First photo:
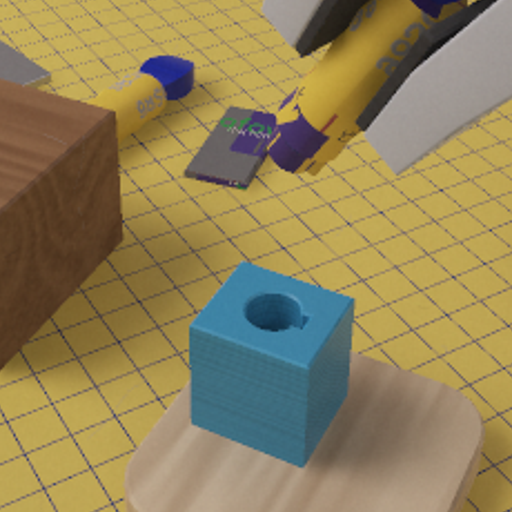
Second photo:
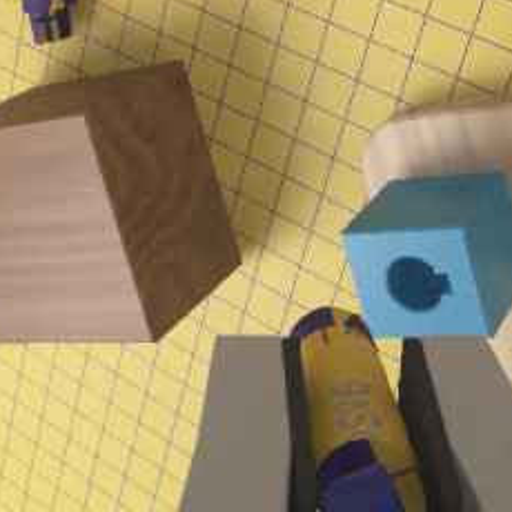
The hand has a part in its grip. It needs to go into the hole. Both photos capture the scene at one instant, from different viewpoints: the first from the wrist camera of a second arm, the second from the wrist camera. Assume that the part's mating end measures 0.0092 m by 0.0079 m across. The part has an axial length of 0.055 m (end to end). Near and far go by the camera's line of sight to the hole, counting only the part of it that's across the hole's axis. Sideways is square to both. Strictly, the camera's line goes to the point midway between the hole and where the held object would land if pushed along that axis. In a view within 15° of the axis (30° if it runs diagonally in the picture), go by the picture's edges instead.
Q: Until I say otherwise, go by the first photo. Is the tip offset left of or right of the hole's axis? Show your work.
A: Tip at x=288, y=153, hole at x=273, y=310
Gap along the axis ≈ 26.5 mm
Pushed straight in, it lands at x=283, y=286
Its miss has a component of 9.0 px right
Scale that way ≈ 6.14 px/mm
Offset = 9.0 / 6.14 = 1.5 mm
Answer: right
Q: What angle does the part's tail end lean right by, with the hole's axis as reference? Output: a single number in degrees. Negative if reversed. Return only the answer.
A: 29
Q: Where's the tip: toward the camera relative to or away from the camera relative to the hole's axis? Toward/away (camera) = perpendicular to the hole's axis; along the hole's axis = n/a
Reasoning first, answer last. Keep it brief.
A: The first photo: tip at x=288, y=153, hole at x=273, y=310
The second photo: tip at x=327, y=333, hole at x=413, y=285
Let g be the gap along the axis, d the offset away from the first photo's camera, and s the offset to the right in the first photo
s ≈ 1.5 mm
In the first photo it looks 23.7 mm out along the axis: 0.75 g + 0.67 d = 23.7
In the second photo it looks -5.1 mm across the axis (right is positive): -0.94 d + 0.33 s = -5.1
Solving: g = 26.3 mm, d = 6.0 mm
Answer: away
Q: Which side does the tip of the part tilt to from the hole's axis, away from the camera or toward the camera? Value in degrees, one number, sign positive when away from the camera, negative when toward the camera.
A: 14
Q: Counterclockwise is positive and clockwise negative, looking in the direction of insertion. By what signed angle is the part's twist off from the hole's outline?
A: +8°
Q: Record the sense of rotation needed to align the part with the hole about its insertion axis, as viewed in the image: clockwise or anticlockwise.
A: clockwise
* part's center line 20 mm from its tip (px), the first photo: x=359, y=72
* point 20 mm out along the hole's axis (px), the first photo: x=276, y=210
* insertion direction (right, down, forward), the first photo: [-0.02, 0.84, 0.55]
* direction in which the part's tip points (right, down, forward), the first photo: [-0.49, 0.58, 0.65]
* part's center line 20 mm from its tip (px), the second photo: x=346, y=406
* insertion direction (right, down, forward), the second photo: [0.51, -0.22, 0.83]
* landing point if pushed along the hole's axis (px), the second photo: x=397, y=249
